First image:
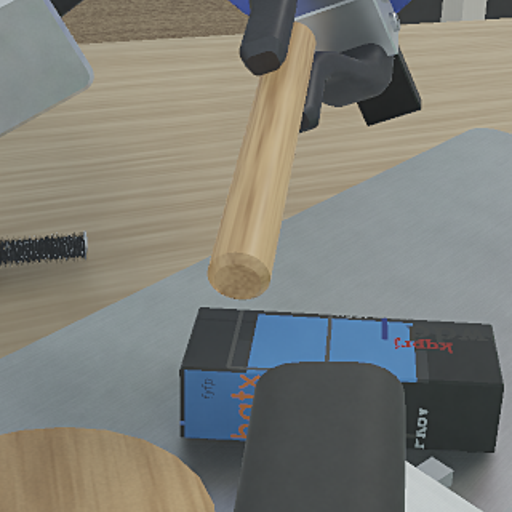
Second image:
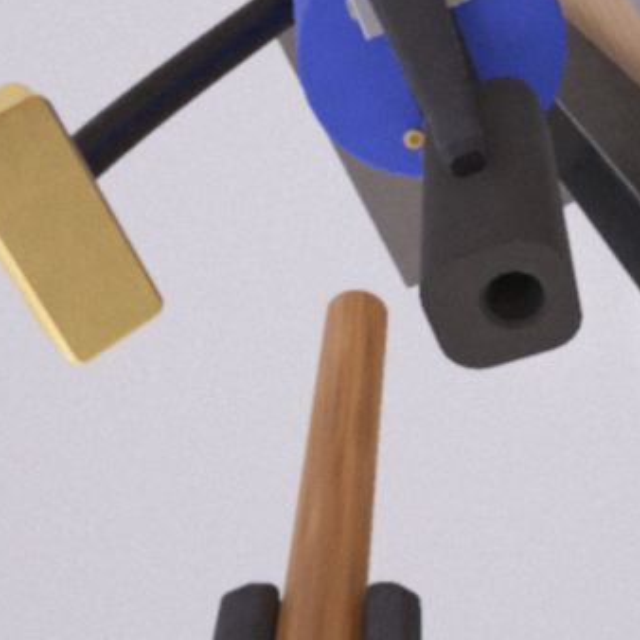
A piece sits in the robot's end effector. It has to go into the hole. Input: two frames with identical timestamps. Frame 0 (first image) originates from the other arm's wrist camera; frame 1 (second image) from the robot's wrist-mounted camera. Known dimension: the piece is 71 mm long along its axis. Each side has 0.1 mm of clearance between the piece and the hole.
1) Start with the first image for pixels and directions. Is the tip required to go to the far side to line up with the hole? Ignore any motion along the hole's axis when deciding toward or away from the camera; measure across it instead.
Yes
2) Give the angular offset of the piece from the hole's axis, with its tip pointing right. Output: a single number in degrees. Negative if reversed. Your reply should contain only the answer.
-0.7
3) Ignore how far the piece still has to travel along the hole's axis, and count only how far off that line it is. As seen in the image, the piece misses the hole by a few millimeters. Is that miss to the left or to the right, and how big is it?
To the left, 16 mm
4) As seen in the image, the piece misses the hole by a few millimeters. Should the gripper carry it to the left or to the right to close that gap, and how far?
To the right, 16 mm
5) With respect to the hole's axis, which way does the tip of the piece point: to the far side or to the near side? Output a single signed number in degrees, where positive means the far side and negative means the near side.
0.9
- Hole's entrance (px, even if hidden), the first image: x=328, y=429
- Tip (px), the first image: x=237, y=282
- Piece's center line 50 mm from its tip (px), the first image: x=280, y=94
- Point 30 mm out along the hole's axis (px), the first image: x=340, y=290
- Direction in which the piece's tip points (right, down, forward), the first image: [-0.01, 0.60, -0.80]
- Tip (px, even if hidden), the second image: x=357, y=310
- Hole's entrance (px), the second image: x=515, y=299
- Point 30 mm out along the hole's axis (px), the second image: x=528, y=435
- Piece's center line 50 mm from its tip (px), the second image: x=324, y=599
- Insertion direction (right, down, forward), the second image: [-0.01, -0.46, 0.89]
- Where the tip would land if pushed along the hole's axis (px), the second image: x=361, y=273
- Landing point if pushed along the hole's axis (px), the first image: x=227, y=328
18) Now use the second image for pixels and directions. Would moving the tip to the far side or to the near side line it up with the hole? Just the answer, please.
Far side
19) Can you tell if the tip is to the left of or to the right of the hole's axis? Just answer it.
Left
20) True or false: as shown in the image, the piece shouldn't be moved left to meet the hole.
True
